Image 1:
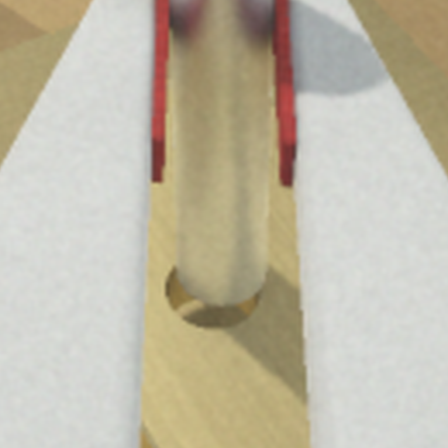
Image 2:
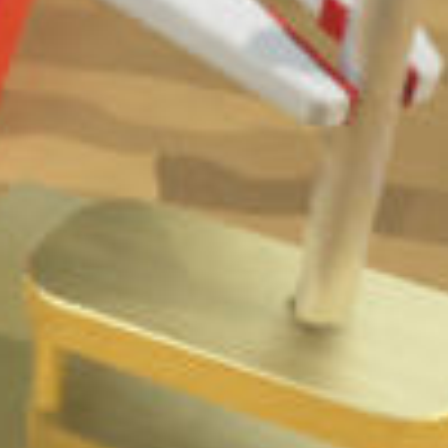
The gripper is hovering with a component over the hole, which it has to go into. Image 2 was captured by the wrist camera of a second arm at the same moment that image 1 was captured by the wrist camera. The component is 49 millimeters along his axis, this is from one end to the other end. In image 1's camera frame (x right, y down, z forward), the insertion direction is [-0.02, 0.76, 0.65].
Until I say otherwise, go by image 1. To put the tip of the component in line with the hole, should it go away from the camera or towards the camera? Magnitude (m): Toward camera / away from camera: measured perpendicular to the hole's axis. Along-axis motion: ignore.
0.0015 m towards

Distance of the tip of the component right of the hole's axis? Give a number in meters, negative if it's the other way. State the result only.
0.0007

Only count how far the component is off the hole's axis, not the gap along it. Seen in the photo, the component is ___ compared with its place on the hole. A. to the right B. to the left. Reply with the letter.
A

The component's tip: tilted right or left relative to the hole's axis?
Right

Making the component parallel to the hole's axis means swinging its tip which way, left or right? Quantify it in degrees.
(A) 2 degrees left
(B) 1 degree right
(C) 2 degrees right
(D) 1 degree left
A
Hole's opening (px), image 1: (213, 288)
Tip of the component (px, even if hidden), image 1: (221, 273)
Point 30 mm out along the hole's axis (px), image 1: (227, 61)
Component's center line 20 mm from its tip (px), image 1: (221, 126)
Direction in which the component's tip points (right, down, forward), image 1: [0.02, 0.77, 0.64]
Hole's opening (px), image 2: (319, 307)
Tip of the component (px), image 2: (321, 312)
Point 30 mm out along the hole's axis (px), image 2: (352, 105)
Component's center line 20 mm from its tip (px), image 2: (348, 182)
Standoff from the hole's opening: 0.0003 m
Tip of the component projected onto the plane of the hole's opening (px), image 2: (320, 314)
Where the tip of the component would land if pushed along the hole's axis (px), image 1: (221, 275)

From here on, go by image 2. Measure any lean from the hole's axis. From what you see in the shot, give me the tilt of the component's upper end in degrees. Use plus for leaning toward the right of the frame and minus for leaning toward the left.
2°

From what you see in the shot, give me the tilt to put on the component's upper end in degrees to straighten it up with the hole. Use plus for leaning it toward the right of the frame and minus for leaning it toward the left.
-2°
